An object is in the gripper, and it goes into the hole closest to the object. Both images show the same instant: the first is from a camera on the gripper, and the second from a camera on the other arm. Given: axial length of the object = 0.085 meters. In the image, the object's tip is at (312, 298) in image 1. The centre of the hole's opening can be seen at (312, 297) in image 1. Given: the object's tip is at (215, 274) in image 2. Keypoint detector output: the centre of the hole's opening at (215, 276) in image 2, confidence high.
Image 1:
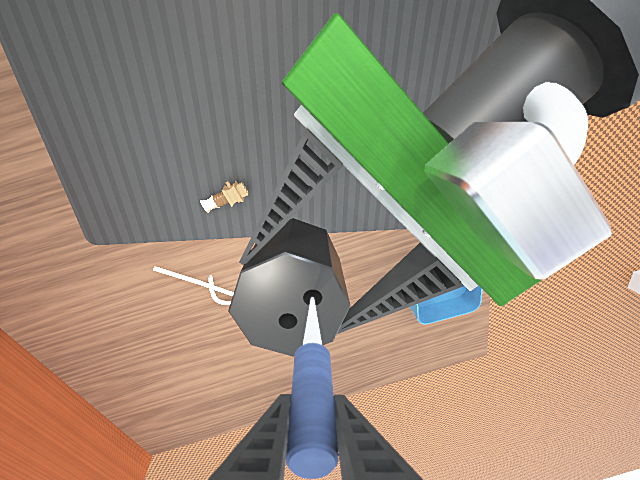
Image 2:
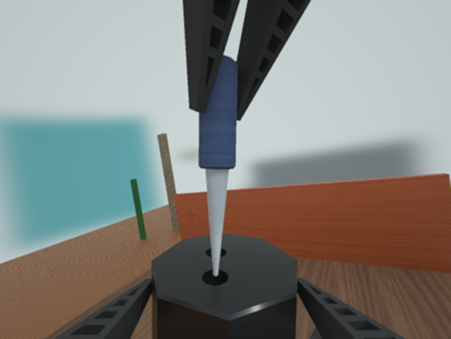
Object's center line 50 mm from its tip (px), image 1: (312, 367)
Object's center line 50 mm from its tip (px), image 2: (217, 152)
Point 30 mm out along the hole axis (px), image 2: (216, 204)
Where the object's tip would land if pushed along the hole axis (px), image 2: (215, 276)
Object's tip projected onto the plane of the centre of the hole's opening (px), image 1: (312, 297)

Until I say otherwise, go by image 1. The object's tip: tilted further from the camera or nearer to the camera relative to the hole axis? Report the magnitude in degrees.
0 deg

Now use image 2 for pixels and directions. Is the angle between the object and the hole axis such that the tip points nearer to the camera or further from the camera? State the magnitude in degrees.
0 deg
